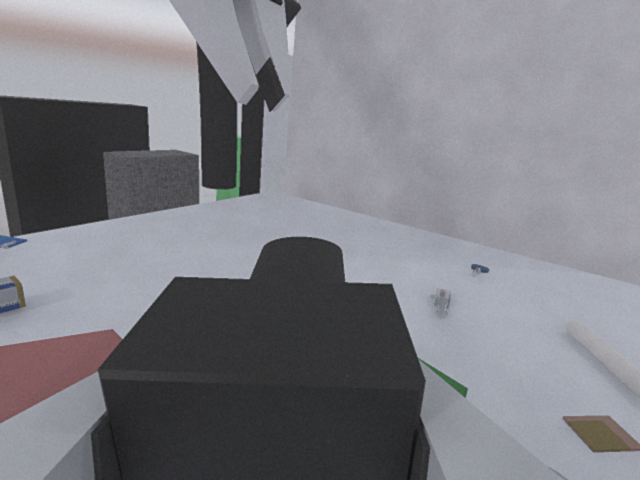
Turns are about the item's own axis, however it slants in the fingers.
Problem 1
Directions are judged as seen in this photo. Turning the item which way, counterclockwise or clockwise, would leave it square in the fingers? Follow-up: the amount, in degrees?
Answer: Clockwise, 0.4°
